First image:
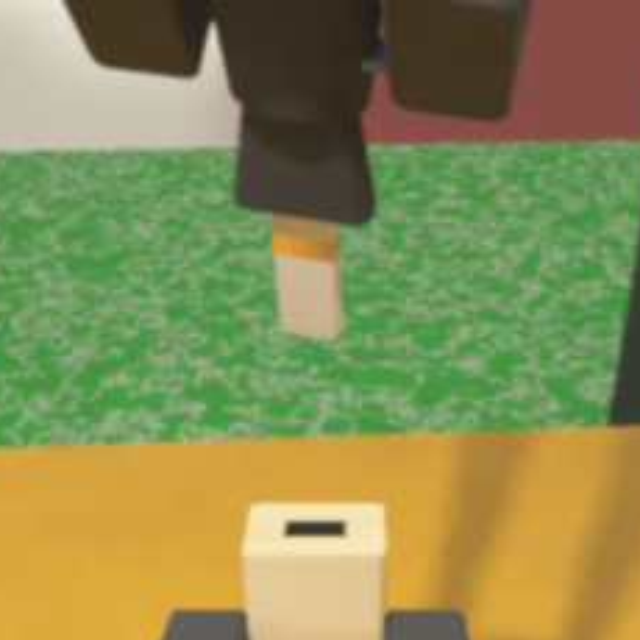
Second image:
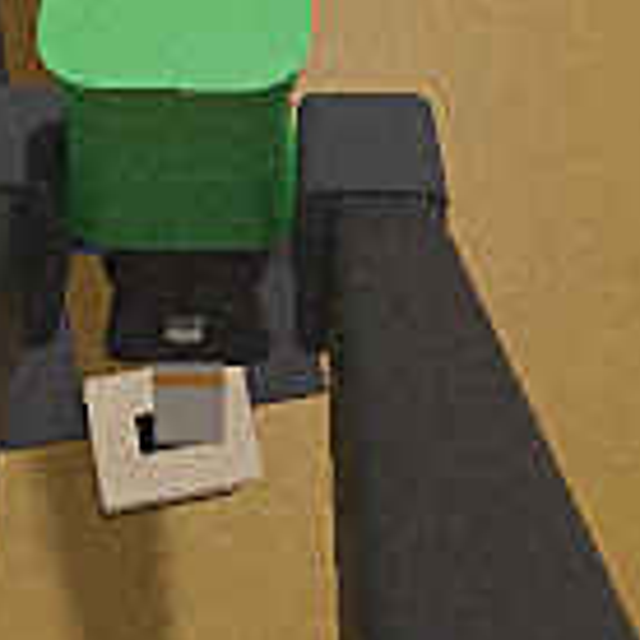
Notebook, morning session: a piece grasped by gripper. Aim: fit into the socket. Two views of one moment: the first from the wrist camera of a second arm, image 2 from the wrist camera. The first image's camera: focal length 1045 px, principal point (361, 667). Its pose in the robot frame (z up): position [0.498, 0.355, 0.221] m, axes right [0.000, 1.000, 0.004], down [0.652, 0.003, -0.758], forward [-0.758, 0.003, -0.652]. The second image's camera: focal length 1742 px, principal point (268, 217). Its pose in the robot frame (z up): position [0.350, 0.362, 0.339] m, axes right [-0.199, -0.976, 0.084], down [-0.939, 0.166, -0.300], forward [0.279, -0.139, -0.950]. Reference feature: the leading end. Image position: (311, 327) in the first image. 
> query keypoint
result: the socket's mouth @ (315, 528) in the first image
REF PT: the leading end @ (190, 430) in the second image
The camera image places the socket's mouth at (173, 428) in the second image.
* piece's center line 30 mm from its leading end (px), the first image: (298, 74)
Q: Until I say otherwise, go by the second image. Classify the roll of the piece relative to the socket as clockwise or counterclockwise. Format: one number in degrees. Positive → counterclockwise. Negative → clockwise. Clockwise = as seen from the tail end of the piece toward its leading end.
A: -13
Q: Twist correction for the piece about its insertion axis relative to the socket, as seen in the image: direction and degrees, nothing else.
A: counterclockwise 13°
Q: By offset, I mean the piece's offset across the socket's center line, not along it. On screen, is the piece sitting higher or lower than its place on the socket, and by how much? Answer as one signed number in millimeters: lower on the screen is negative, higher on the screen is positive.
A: -2.5 mm
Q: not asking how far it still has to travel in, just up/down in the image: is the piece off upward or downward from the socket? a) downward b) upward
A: a
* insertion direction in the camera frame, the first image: [0.00, 0.82, 0.58]
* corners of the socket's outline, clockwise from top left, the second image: (136, 417), (203, 405), (209, 440), (143, 452)
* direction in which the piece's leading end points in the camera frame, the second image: [-0.02, 0.59, 0.81]
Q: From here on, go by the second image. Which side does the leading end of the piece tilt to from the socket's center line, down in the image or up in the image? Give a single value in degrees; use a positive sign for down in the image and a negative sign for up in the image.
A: +24
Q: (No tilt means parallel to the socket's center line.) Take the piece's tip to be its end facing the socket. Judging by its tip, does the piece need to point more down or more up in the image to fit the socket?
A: up
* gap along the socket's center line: 25.2 mm
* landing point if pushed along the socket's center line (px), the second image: (176, 451)
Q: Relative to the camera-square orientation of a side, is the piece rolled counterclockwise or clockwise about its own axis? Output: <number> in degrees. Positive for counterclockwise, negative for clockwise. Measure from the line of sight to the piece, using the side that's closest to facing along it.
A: -4
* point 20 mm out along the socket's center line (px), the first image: (311, 378)
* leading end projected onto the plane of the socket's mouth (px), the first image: (316, 519)
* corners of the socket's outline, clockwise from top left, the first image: (287, 521), (344, 521), (344, 536), (285, 536)
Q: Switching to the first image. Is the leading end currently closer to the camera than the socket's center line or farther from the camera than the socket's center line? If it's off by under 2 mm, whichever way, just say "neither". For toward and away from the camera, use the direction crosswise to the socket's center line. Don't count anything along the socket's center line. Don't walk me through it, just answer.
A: farther
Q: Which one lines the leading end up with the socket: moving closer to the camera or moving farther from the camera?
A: closer
